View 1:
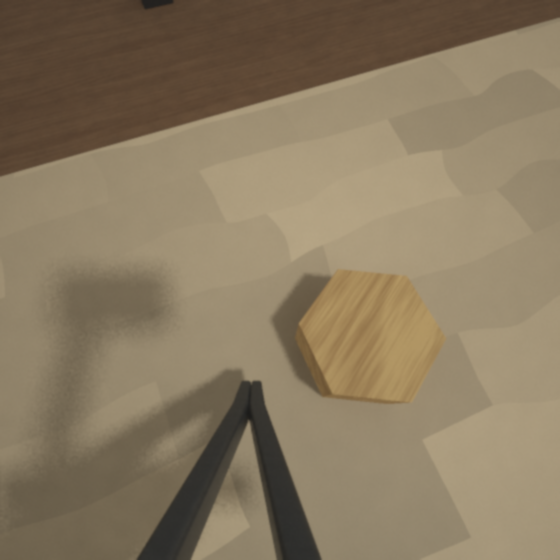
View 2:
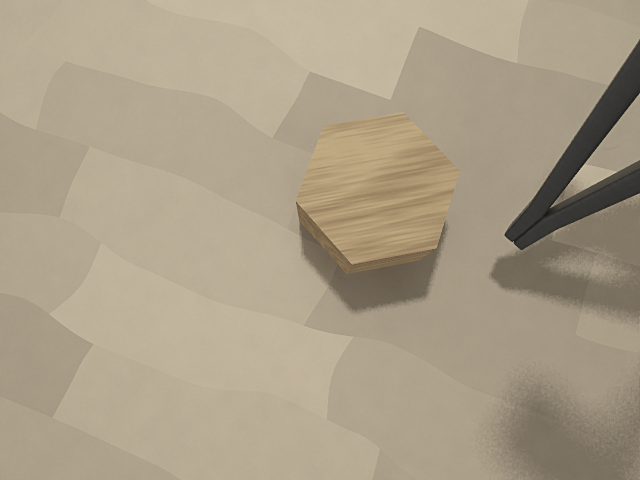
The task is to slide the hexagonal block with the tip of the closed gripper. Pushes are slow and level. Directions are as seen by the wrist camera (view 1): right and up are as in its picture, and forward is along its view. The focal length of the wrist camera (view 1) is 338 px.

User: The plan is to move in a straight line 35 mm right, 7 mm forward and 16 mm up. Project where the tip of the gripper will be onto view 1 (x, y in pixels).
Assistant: (329, 351)

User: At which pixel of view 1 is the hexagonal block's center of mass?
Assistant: (363, 338)

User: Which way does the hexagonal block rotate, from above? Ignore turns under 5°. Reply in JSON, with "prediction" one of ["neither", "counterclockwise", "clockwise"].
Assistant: {"prediction": "neither"}

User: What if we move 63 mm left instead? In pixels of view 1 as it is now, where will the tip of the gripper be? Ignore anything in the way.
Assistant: (104, 390)

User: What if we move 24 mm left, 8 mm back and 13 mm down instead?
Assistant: (191, 429)

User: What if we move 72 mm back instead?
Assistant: (223, 498)
